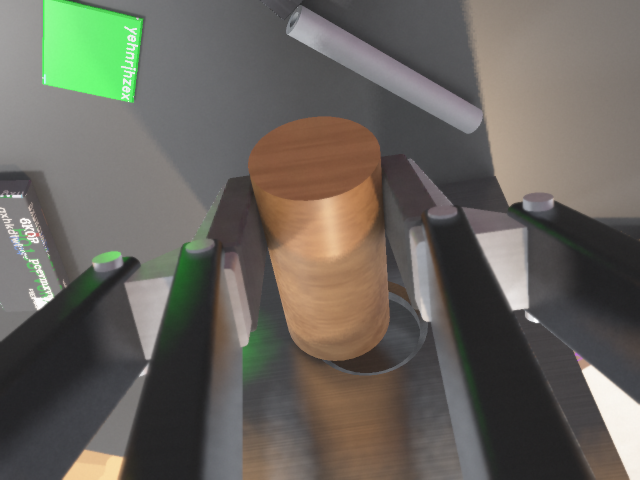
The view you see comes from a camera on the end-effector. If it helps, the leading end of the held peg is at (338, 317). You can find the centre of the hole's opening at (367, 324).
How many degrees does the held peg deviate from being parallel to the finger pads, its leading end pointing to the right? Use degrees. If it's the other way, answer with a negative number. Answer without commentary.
0
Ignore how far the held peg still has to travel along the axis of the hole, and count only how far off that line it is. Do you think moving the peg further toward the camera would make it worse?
No
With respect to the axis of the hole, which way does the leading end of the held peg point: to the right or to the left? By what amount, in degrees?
1 deg left
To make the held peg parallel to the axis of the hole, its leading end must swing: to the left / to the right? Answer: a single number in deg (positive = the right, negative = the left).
1
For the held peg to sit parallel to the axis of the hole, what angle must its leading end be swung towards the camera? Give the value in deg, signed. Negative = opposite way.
1
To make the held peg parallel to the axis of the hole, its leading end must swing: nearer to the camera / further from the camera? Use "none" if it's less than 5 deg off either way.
none
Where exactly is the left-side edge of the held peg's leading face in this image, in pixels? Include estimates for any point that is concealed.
(287, 324)
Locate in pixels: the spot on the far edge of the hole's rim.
(360, 285)
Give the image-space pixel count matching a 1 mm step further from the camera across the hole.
3.0
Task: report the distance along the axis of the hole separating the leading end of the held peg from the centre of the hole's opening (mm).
1.5
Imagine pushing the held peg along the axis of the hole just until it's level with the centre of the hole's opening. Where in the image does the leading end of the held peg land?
(339, 320)
